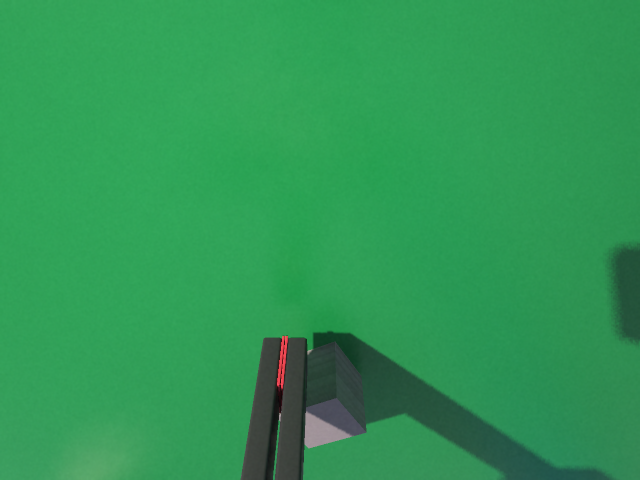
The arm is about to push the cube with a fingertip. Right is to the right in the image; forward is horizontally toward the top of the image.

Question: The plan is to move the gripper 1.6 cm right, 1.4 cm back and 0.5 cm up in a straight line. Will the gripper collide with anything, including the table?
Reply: Yes.
